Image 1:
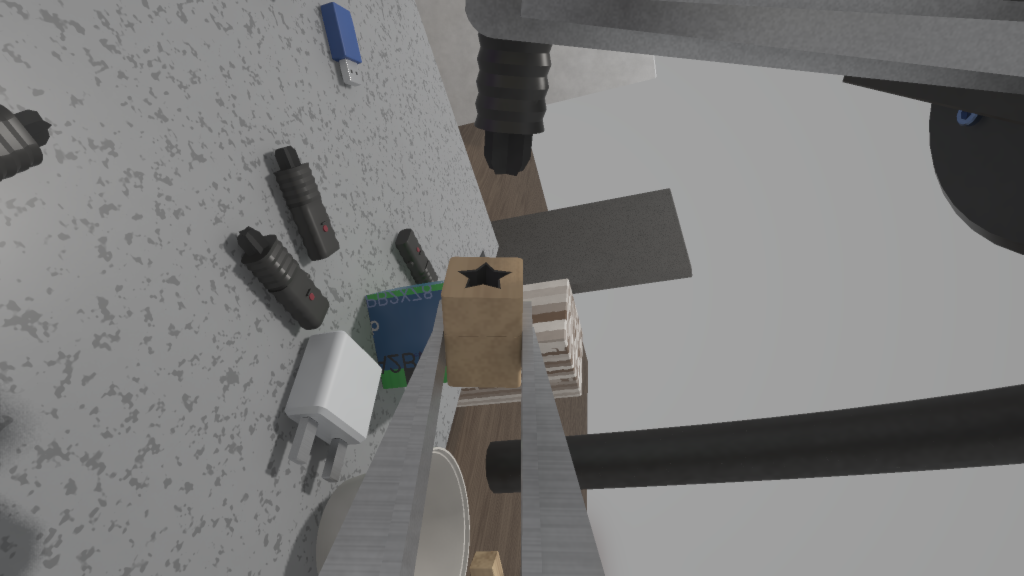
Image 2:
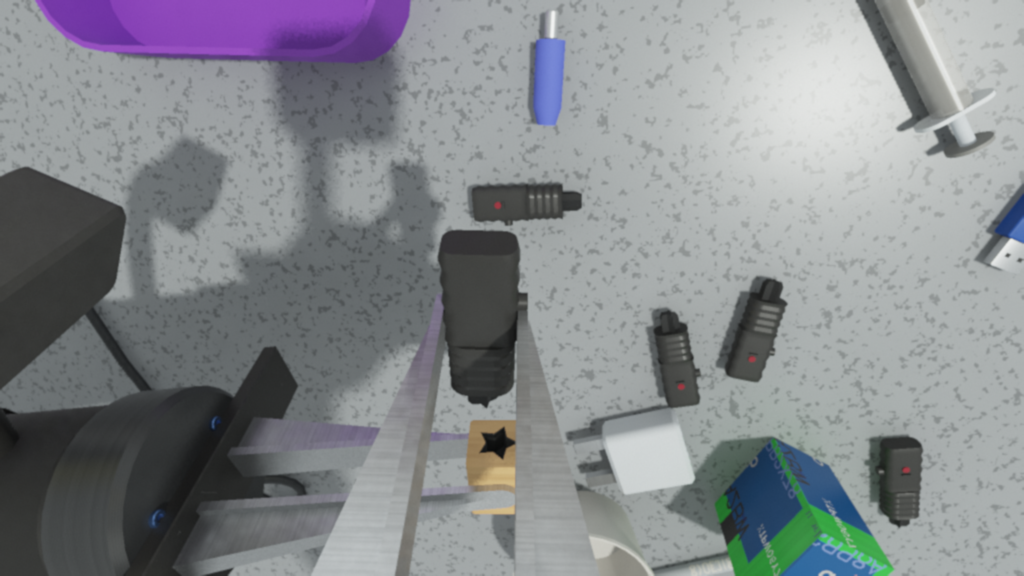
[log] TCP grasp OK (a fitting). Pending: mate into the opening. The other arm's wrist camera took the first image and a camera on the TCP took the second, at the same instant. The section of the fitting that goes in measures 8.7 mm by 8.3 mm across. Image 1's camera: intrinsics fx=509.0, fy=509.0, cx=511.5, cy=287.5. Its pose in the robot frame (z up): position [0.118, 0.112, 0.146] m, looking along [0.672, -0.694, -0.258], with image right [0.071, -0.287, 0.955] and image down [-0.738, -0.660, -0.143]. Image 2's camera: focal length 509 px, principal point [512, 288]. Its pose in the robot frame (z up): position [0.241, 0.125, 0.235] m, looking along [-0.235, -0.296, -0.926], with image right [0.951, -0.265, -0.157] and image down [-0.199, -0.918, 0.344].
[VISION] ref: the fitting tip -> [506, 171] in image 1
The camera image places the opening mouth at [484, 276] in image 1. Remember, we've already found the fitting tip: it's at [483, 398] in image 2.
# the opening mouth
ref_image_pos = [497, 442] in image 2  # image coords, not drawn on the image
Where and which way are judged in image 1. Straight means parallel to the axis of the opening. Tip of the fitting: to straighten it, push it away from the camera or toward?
Away
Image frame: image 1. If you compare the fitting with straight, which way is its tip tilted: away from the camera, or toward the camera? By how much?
Toward the camera, 2 degrees
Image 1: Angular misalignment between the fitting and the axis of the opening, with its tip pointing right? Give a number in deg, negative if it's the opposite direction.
-4
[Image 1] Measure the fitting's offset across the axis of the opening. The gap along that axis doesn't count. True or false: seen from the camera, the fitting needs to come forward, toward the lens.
False
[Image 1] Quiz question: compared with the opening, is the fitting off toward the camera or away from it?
Toward it
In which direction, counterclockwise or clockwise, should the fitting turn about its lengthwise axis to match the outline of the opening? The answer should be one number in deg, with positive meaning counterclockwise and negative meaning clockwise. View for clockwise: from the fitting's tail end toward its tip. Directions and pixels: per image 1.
0
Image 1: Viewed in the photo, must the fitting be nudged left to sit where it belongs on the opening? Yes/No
Yes
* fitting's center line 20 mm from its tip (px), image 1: [514, 53]
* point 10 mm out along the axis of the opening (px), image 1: [483, 233]
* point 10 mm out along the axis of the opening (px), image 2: [495, 420]
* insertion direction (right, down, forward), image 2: [0.02, 0.81, 0.59]
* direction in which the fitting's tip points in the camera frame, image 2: [-0.02, 0.77, 0.64]
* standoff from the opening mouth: 24 mm
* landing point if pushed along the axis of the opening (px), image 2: [487, 456]
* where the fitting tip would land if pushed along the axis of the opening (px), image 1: [505, 282]
